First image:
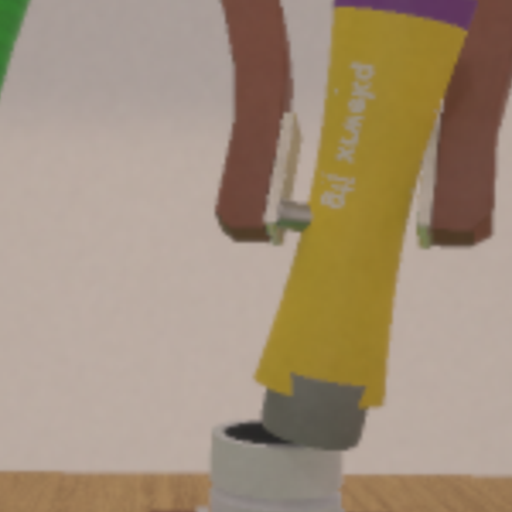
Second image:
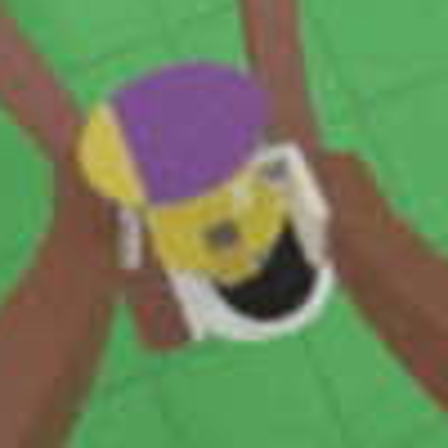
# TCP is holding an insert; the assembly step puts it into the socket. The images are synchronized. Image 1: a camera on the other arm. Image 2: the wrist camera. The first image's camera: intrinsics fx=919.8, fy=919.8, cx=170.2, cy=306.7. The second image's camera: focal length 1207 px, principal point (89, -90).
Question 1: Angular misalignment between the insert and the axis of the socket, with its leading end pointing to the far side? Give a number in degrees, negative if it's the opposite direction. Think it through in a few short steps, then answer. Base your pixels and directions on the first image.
If it were straight, the insert would be seen about 78° from end-on
It's seen about 73° from end-on
Its tail end leans 78 - 73 = 5° to the near side, so its leading end points to the far side
Answer: 5

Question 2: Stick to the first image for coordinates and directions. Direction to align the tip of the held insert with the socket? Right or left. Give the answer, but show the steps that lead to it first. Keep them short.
Leading end at (309, 432), socket at (276, 432)
Gap along the axis ≈ 1.5 mm
Pushed straight in, it lands at (309, 442)
Its miss has a component of 32.5 px right
Scale that way ≈ 7.01 px/mm
Offset = 32.5 / 7.01 = 4.6 mm
Answer: left

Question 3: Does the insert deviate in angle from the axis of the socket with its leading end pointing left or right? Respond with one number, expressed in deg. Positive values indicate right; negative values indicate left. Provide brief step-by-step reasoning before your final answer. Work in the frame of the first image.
Leading end at (309, 432)
50 mm back along its center line: (388, 71)
If it were straight, that would be at (319, 70)
The difference has a component of 67.5 px right
At about 7.64 px/mm, that's 67.5 / 7.64 = 8.8 mm
Its tail end leans asin(8.8 / 50) = 10° that way, so its leading end points left
Answer: -10

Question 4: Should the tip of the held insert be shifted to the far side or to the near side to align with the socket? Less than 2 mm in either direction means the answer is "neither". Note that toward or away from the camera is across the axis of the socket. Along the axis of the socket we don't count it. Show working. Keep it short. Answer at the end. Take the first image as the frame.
Leading end at (309, 432), socket at (276, 432)
Gap along the axis ≈ 1.5 mm
Pushed straight in, it lands at (309, 442)
Its miss has a component of 8.2 px to the near side
Scale that way ≈ 1.55 px/mm
Offset = 8.2 / 1.55 = 5.3 mm
Answer: far side
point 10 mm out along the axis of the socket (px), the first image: (278, 365)
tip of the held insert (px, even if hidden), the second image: (222, 230)
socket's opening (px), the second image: (263, 262)
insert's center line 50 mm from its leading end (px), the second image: (184, 154)
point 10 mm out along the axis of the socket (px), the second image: (274, 255)
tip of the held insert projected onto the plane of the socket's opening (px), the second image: (221, 232)

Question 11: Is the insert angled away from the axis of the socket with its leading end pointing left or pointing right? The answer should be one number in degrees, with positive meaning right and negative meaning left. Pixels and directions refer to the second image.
11

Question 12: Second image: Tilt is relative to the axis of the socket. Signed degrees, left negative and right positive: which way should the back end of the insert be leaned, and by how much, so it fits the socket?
+11°

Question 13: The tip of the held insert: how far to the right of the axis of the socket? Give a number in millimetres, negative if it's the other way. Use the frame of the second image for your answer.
-5.7
